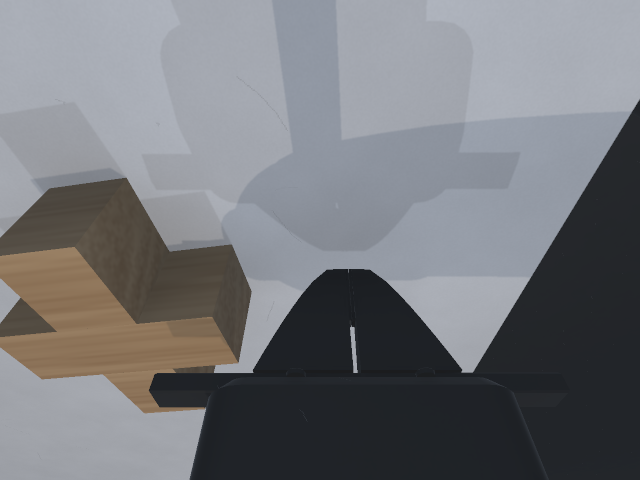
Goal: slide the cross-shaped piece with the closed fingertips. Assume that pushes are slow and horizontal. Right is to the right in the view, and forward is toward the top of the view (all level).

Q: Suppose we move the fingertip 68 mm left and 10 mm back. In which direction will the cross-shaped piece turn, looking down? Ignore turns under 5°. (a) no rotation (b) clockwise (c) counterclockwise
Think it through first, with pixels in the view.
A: The push goes from [347, 272] to [180, 289].
In the view, it goes mostly left.
The center of mass is at [136, 312]. Projected to the push's height, it's at [145, 293].
The push's line passes through the center of mass.
Pushing left, through the center of mass, slides it with almost no turn.
Answer: a

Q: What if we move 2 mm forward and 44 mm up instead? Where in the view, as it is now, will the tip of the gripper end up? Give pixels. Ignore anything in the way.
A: [356, 376]
